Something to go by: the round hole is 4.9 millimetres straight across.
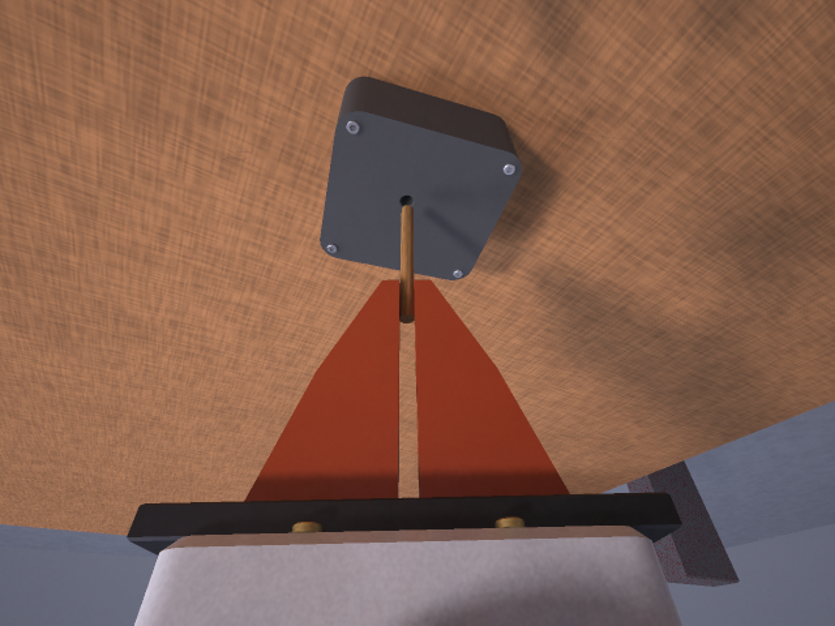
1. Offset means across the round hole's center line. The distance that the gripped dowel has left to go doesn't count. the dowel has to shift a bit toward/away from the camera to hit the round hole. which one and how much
away, 2.3 mm
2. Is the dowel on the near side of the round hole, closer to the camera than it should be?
Yes
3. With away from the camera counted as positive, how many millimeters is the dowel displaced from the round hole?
-2.3 mm
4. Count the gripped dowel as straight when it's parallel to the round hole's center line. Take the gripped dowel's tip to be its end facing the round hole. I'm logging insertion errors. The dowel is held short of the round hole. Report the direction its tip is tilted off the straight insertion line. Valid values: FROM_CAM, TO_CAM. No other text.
TO_CAM
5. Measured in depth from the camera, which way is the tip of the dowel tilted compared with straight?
Toward the camera
